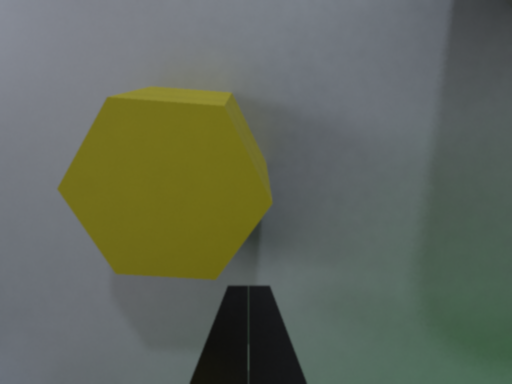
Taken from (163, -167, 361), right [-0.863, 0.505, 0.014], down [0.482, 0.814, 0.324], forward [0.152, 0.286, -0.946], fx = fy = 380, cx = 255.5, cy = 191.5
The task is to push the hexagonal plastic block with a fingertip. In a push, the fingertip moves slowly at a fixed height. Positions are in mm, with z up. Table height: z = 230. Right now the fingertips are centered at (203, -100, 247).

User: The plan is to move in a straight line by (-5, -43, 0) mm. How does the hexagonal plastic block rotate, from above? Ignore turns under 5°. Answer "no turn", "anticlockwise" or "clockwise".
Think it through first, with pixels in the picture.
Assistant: The push goes from (248, 296) to (191, 189).
In the picture, it goes mostly up.
The center of mass is at (180, 173).
The push's line passes through the center of mass.
Pushing up, through the center of mass, slides it with almost no turn.
Answer: no turn

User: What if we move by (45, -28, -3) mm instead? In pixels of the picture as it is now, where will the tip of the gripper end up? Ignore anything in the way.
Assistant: (99, 289)

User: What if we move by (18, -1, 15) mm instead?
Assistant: (199, 347)

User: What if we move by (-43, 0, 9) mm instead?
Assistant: (368, 251)

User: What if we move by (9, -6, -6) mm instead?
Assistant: (219, 286)
